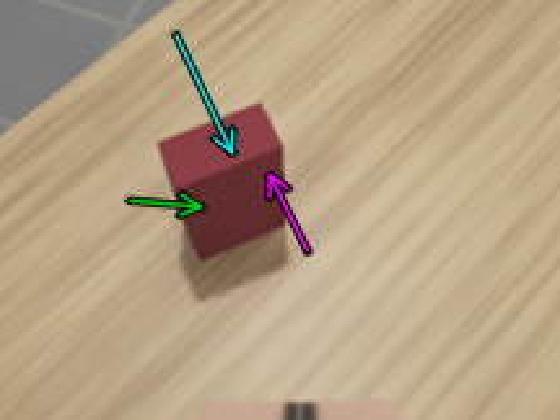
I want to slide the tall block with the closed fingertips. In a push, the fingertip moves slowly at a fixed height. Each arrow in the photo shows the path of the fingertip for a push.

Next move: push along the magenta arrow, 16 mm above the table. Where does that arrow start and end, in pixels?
From (307, 251) to (269, 174)

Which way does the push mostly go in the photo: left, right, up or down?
up

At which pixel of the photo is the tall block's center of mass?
(228, 188)

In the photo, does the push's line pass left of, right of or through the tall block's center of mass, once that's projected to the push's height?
Right of it

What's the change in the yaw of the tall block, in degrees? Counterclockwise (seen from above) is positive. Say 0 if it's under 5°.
48
